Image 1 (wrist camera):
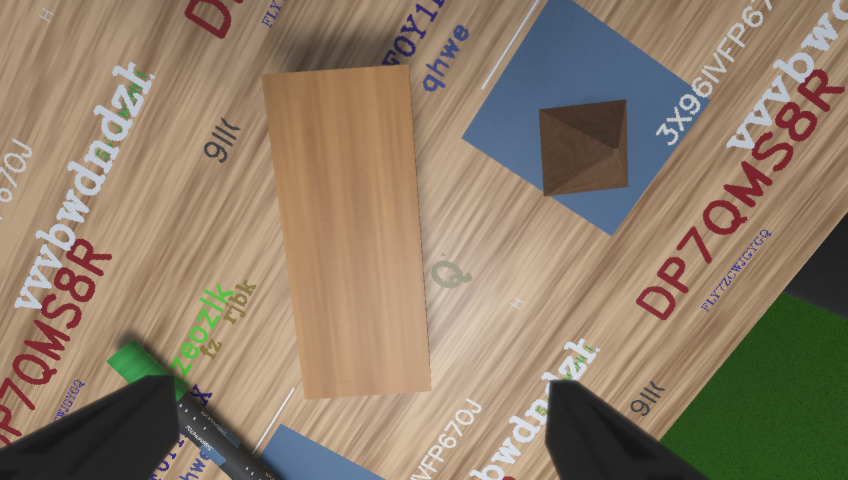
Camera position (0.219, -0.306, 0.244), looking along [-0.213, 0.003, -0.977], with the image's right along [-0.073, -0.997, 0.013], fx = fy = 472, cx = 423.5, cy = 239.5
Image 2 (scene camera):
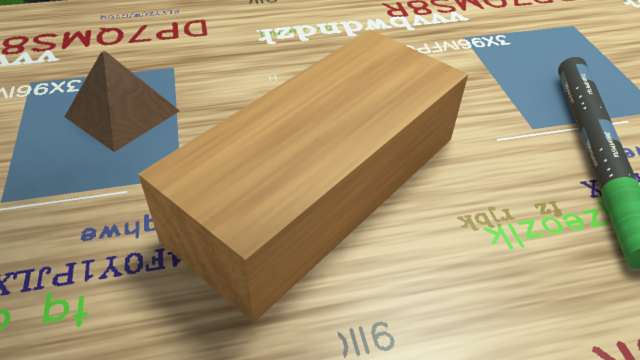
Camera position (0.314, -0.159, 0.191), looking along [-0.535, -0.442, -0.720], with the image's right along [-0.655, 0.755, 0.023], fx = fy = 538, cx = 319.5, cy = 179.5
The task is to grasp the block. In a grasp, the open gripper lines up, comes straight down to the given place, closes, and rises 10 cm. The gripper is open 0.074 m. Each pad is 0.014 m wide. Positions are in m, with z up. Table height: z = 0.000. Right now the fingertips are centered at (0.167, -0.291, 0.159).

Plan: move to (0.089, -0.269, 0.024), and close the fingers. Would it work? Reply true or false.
false

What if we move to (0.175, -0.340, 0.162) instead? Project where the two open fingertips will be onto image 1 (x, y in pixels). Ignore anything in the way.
(418, 356) and (806, 361)

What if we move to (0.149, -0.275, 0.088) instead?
(241, 342) and (449, 345)
